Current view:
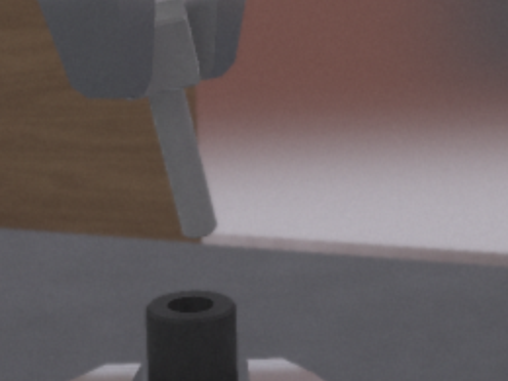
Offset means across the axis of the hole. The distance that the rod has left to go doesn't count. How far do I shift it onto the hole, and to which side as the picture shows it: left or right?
1.6 mm to the left
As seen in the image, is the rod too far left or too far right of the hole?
Too far right
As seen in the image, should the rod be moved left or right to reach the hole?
Left
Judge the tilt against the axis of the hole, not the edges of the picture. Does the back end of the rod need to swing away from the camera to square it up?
Yes
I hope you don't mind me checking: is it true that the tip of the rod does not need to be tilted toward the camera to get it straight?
No
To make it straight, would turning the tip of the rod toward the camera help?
Yes
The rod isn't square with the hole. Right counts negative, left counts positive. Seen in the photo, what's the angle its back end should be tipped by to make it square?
-12°
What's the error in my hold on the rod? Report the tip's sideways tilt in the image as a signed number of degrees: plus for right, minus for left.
12°
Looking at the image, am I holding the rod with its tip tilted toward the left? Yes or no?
No
